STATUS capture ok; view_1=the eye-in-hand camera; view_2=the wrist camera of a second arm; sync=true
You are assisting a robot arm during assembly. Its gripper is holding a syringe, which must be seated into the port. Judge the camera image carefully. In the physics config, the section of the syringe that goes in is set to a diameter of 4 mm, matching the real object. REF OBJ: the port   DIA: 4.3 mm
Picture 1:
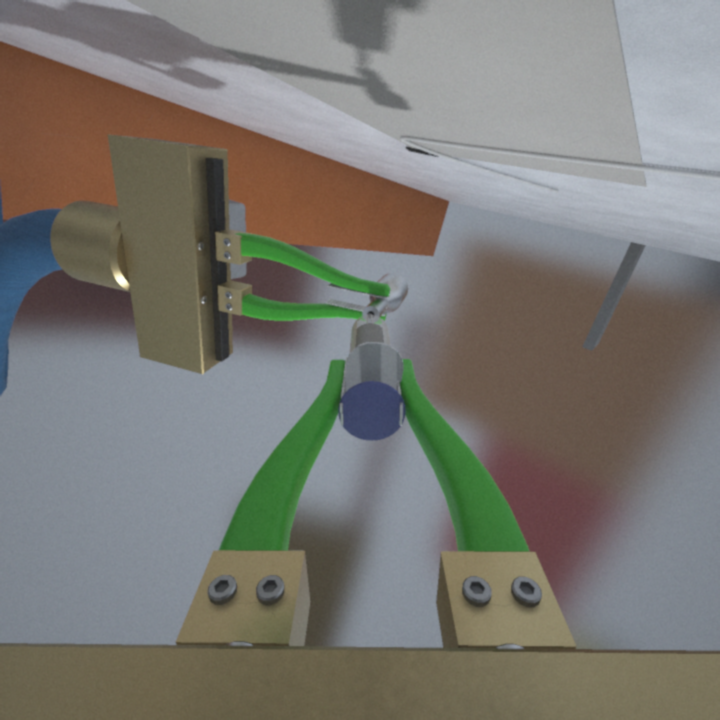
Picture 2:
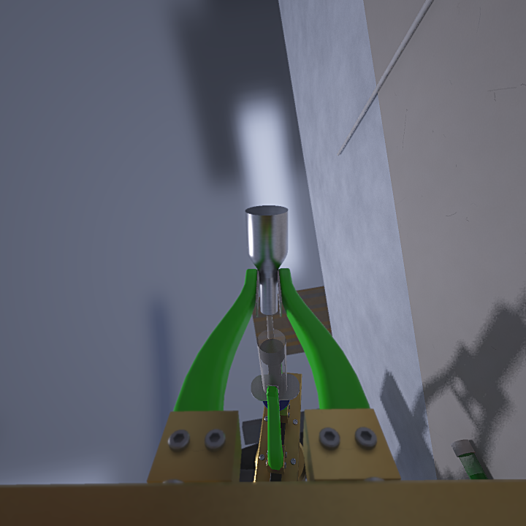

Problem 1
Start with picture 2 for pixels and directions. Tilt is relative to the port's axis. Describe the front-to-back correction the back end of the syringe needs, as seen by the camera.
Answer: Leaning toward the camera

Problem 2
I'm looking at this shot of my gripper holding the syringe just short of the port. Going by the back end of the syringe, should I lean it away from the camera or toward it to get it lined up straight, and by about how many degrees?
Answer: Toward the camera, 15°

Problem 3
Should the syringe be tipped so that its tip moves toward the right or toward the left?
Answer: Its tip should move toward the right.

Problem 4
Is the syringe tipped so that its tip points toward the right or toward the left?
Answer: Its tip points toward the left.
